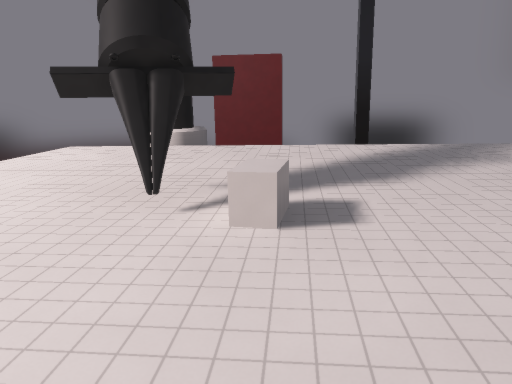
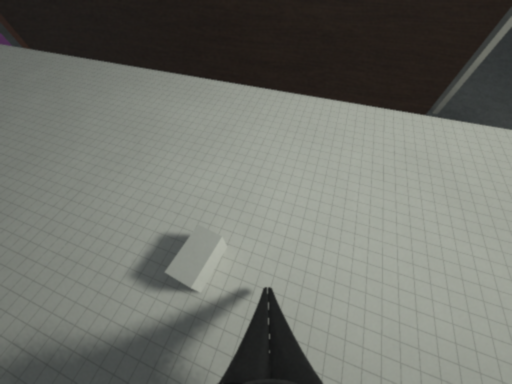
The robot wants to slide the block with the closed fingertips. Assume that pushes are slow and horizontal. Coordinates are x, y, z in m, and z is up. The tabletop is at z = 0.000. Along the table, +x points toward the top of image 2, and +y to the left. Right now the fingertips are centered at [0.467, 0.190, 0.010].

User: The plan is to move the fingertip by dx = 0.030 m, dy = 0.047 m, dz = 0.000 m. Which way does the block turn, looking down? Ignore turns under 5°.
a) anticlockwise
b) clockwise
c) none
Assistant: a

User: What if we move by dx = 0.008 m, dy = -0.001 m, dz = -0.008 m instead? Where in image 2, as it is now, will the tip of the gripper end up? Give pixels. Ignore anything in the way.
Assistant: [268, 278]

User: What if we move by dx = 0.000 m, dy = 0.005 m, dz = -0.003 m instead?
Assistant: [261, 289]
